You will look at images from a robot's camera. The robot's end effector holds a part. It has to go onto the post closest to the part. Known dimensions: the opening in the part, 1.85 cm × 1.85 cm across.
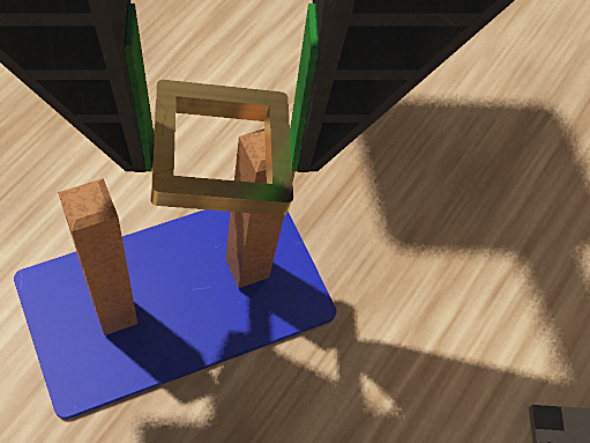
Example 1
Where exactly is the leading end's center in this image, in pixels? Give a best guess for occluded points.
(219, 154)
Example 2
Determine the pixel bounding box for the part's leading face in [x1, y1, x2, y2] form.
[150, 95, 287, 217]
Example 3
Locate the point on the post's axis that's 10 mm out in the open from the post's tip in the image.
(274, 112)
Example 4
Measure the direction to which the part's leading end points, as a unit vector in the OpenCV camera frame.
[-0.15, 0.43, 0.89]
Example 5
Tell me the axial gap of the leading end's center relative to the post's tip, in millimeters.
2.0 mm
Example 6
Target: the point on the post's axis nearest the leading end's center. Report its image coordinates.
(270, 137)
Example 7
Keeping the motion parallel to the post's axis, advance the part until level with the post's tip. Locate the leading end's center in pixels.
(219, 160)
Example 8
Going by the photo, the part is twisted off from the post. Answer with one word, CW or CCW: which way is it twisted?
CW
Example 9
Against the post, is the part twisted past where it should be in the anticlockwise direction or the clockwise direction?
clockwise
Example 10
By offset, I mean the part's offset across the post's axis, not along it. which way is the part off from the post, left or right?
left
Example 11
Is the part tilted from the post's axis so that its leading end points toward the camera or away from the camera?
toward
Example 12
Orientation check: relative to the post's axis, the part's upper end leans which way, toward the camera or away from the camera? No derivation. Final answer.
away
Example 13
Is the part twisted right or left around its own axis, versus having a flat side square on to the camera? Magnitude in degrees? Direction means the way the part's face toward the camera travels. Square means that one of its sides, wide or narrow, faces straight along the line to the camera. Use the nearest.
right, 12 deg
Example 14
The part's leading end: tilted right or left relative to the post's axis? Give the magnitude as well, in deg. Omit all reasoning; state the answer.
left, 6 deg
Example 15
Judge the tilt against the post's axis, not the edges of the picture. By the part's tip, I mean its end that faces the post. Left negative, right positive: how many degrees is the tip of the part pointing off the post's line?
-6°
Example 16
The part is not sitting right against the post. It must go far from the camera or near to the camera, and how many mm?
Far from the camera, by 5.5 mm.
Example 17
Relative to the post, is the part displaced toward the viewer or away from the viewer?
Toward the viewer
